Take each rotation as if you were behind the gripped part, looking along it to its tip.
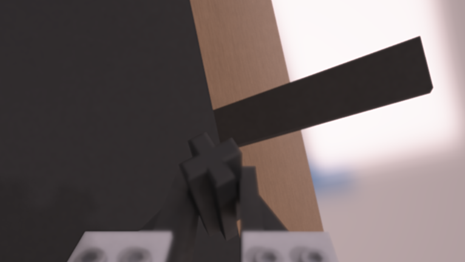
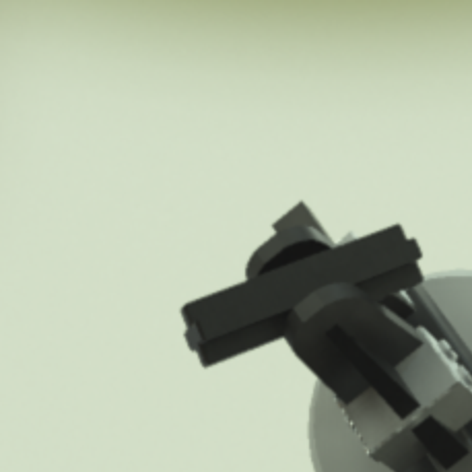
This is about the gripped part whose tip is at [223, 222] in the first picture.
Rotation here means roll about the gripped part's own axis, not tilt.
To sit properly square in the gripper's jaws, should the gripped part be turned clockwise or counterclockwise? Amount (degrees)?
clockwise, 31°
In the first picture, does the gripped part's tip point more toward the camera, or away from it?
away
